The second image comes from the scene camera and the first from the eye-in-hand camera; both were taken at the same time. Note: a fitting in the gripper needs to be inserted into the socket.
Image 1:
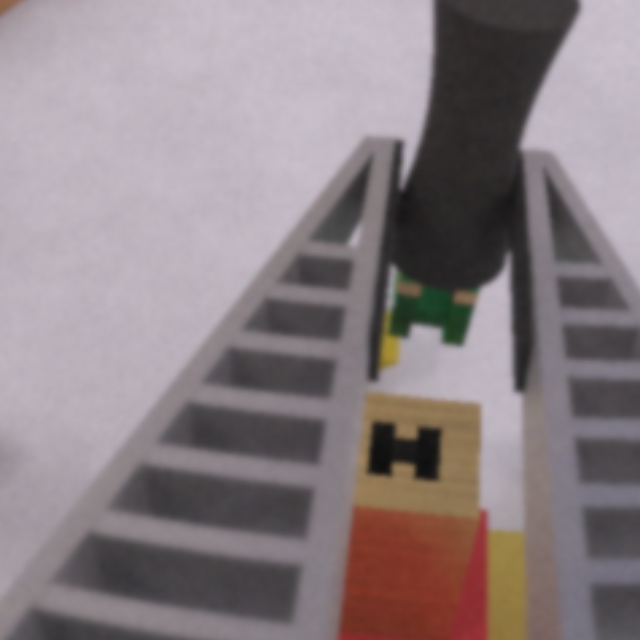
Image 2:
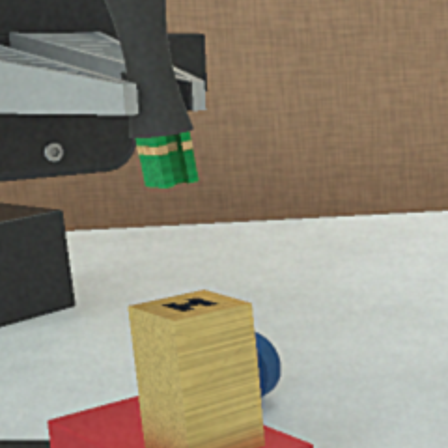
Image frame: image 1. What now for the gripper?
Tilt the fitting's back end 3.9° left and 3.0° to the far side, pivoting on its leading end. Move the fitting 1.6 mm to the far side. Then slide it straight in.
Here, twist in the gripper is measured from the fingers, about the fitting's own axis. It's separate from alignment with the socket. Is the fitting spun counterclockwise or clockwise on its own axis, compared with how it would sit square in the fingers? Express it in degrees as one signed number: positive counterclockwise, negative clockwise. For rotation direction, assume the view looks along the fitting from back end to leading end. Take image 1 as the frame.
-0.2
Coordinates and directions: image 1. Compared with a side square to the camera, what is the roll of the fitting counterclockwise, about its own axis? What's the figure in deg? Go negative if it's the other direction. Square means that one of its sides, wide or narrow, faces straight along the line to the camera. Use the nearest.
7.1
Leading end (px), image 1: (426, 315)
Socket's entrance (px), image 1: (404, 450)
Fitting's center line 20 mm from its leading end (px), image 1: (462, 171)
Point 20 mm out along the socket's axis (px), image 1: (421, 338)
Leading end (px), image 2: (172, 184)
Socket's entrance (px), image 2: (189, 304)
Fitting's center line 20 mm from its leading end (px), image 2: (152, 84)
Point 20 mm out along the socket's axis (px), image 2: (179, 210)
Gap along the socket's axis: 25.2 mm
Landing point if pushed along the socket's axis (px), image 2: (185, 303)
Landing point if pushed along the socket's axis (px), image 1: (405, 460)
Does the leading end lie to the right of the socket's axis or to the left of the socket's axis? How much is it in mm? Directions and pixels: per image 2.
0.9 mm left
